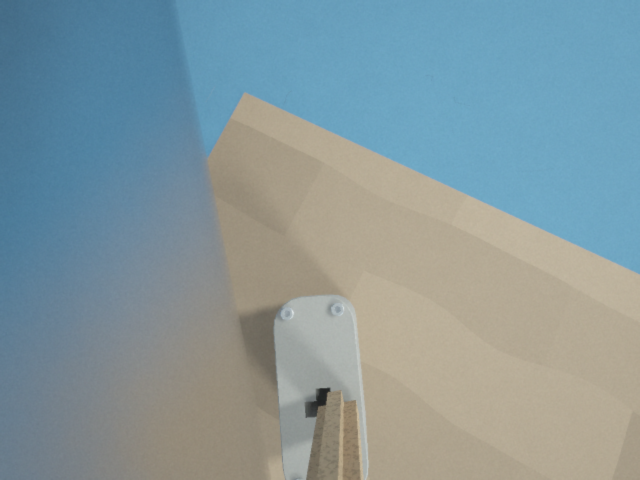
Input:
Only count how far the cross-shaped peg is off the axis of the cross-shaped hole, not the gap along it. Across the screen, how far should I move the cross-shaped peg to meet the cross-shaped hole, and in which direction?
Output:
4.6 mm to the left
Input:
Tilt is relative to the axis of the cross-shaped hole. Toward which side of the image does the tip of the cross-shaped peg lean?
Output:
Left
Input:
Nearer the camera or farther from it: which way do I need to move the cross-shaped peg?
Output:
Farther from it.
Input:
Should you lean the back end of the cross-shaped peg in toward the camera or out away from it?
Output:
toward
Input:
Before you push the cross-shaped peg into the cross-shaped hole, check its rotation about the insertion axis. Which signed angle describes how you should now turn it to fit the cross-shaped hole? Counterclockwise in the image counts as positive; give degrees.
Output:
-6°
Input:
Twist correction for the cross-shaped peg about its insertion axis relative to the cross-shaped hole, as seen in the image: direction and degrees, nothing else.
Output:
clockwise 6°
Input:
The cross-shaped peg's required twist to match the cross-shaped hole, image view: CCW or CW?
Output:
CW
